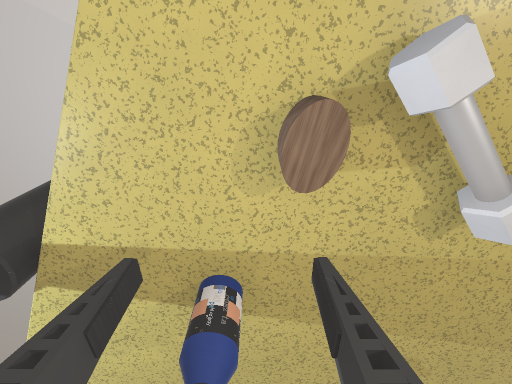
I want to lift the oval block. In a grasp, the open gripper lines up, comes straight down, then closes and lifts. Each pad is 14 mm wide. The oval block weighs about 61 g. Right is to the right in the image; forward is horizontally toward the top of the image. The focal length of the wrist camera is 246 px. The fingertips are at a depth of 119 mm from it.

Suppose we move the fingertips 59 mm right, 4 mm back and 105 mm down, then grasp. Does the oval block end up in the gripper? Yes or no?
No

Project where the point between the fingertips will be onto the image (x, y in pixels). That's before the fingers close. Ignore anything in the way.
(308, 188)

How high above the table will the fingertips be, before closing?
18 mm
